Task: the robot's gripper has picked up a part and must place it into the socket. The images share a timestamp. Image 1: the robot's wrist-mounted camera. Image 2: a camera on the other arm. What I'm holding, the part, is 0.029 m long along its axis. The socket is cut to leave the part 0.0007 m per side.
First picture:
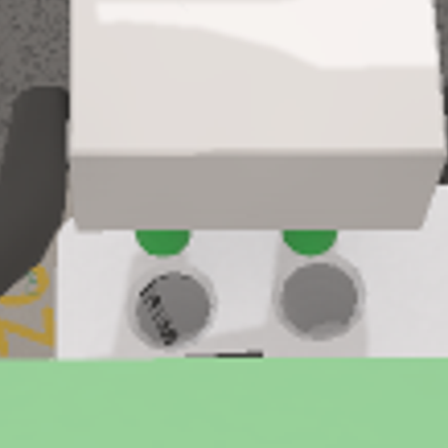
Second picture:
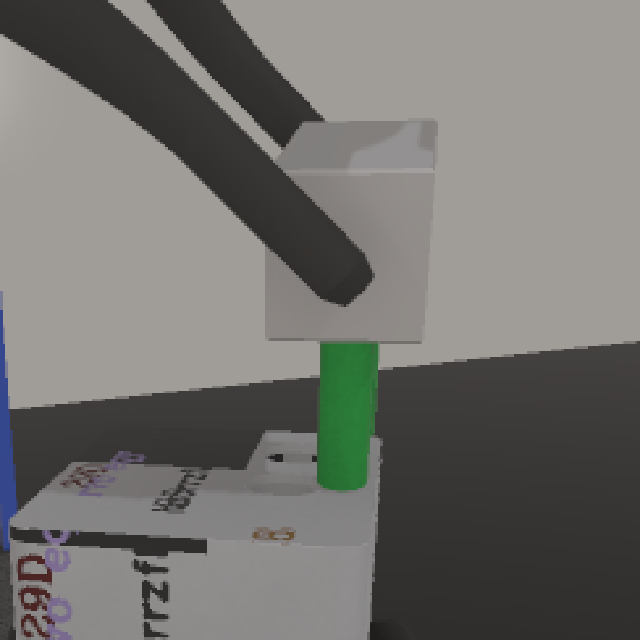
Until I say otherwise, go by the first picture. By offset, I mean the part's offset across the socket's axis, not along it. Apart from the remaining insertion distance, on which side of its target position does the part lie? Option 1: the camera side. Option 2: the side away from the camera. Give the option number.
2
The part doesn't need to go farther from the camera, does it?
No, it doesn't.
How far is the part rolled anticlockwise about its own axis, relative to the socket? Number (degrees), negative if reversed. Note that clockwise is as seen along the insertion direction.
-1
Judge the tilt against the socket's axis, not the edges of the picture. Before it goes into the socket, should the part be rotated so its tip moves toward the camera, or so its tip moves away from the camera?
It should be rotated so its tip moves toward the camera.
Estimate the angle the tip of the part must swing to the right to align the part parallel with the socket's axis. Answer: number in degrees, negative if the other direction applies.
+9
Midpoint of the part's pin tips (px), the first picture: [236, 229]
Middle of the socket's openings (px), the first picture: [244, 300]
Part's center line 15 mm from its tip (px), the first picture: [244, 153]
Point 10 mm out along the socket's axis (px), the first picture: [229, 256]
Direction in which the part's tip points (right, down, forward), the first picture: [0.02, 0.47, 0.88]
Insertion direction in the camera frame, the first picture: [0.18, 0.47, 0.87]
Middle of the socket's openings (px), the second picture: [289, 468]
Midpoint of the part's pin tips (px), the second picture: [346, 455]
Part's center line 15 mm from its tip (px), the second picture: [353, 306]
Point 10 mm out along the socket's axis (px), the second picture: [293, 368]
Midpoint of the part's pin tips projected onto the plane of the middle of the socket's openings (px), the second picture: [346, 470]
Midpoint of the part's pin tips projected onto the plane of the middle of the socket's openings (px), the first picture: [238, 236]
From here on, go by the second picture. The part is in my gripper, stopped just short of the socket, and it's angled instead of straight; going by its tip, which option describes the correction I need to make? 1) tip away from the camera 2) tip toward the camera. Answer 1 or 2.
2
